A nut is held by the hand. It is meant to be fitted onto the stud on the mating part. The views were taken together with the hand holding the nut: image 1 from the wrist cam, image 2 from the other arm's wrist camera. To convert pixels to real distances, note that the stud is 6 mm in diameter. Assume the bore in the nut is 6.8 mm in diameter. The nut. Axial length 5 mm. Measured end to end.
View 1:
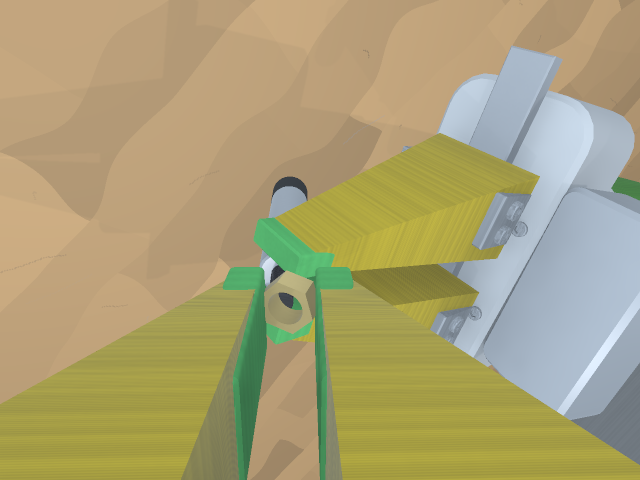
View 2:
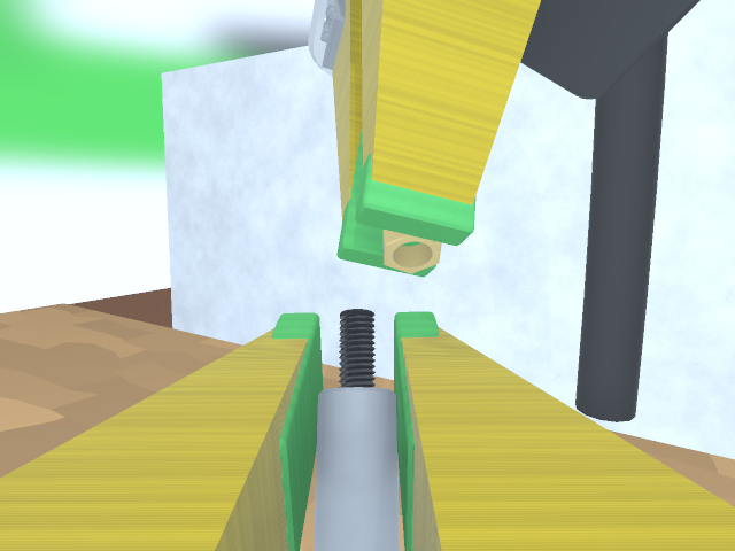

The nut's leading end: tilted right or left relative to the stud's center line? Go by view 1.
Right
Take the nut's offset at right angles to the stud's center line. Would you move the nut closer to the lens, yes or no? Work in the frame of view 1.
No
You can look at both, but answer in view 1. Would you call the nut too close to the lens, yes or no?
Yes
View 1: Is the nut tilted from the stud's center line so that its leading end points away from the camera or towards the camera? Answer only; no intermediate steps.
Away
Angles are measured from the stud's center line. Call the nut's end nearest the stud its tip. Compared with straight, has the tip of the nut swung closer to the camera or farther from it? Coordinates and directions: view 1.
farther
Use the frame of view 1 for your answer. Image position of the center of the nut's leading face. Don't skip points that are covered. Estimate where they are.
(294, 295)
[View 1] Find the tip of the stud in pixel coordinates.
(280, 303)
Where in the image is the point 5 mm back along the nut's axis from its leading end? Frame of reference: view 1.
(285, 308)
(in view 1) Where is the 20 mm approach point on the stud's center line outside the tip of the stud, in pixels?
(274, 367)
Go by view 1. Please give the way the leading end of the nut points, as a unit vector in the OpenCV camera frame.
[0.29, -0.38, 0.88]
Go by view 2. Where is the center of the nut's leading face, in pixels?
(412, 255)
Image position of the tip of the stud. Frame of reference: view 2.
(357, 313)
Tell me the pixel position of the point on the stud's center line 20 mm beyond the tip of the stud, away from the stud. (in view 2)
(357, 205)
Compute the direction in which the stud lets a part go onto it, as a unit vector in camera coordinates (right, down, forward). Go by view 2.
[0.01, 0.94, -0.33]
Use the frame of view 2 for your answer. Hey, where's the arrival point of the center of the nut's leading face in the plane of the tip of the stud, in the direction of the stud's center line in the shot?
(414, 310)
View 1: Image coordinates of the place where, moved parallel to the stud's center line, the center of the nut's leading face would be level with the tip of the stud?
(295, 269)
